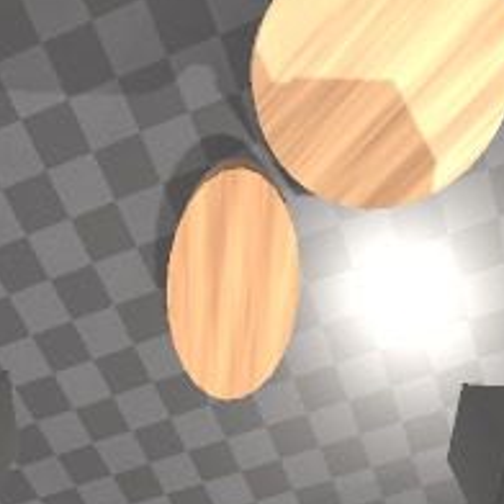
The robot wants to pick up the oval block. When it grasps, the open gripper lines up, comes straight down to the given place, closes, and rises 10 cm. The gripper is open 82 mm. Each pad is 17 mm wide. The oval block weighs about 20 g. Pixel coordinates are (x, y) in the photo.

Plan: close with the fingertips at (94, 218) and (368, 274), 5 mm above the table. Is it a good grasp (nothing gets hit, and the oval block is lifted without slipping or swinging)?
Yes.
